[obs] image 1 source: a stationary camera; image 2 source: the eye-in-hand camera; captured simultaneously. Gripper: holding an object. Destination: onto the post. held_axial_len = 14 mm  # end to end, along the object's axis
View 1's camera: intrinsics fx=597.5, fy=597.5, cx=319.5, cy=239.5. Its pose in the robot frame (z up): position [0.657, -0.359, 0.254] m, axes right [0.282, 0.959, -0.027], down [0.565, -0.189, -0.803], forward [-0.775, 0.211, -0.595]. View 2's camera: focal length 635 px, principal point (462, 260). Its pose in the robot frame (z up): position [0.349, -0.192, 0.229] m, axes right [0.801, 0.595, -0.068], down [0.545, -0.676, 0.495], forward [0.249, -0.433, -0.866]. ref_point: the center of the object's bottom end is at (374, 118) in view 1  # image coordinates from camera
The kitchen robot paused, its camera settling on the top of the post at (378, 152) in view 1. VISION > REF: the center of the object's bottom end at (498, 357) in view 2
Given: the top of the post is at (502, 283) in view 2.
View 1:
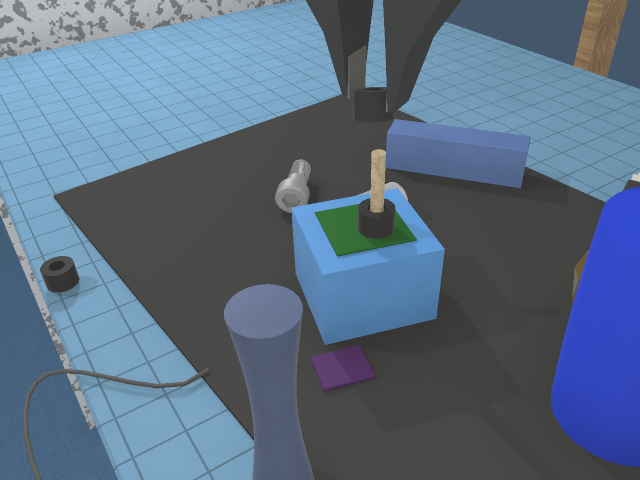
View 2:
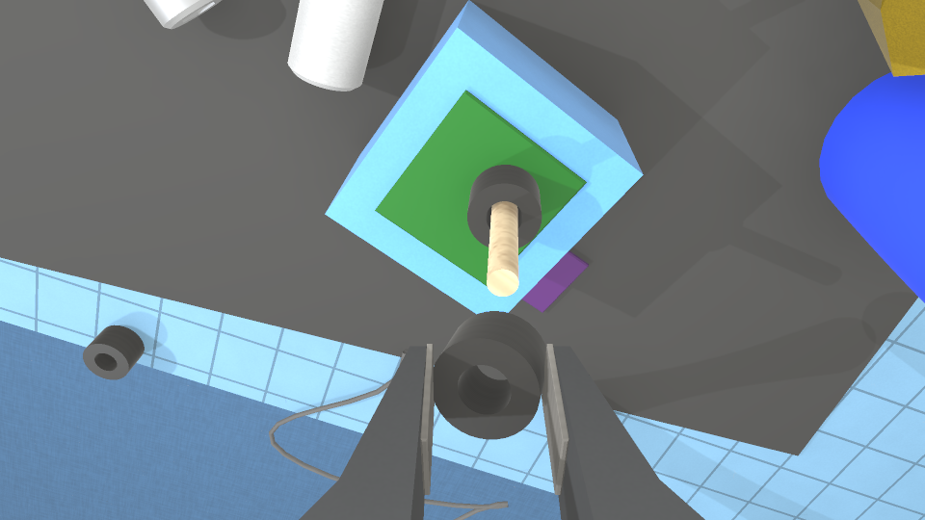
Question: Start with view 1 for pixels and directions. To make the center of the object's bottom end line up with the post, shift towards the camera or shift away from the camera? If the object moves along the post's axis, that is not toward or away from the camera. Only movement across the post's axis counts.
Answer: Away

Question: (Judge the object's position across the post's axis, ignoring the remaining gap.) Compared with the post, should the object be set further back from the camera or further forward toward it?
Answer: Further back

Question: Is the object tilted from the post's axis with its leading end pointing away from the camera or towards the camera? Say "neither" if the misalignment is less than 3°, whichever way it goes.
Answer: Towards

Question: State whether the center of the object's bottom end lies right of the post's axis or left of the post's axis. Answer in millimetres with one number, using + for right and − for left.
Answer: -3.0

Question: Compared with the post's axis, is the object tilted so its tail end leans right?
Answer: No
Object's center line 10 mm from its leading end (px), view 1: (374, 98)
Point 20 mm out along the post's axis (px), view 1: (380, 117)
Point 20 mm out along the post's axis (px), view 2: (501, 334)
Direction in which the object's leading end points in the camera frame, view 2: [0.24, -0.28, 0.93]
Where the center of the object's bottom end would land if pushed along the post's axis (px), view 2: (500, 301)
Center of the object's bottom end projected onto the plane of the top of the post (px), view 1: (372, 156)

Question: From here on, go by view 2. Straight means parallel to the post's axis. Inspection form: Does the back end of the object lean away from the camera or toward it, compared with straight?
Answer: The back end leans 13° toward the camera.

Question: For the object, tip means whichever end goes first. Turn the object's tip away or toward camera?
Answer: toward
